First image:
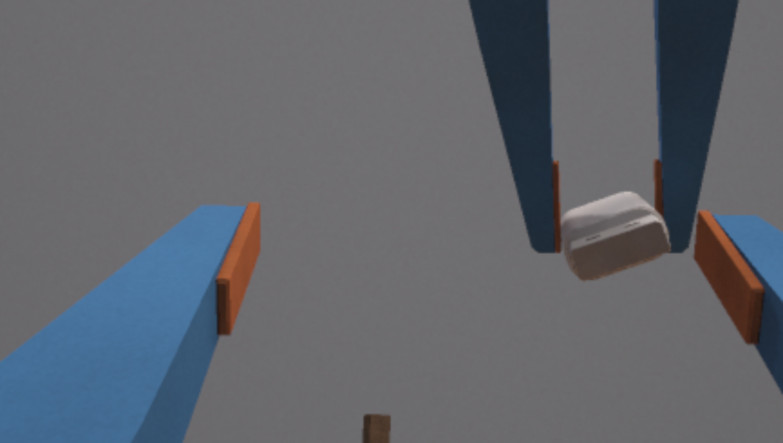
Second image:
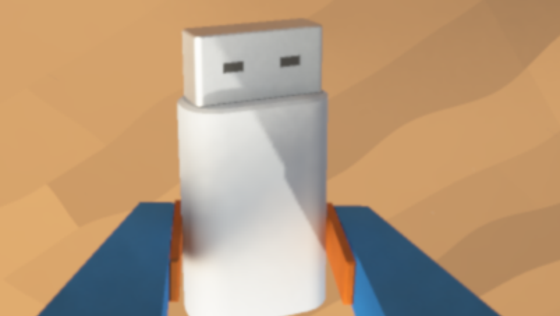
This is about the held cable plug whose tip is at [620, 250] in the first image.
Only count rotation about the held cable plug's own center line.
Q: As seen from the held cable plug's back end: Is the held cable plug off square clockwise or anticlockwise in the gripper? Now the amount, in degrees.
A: 19 degrees clockwise
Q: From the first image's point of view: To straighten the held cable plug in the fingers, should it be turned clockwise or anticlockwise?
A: Clockwise
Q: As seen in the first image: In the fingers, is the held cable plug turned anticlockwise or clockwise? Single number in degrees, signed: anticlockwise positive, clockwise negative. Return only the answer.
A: +19
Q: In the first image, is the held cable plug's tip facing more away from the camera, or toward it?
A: Toward
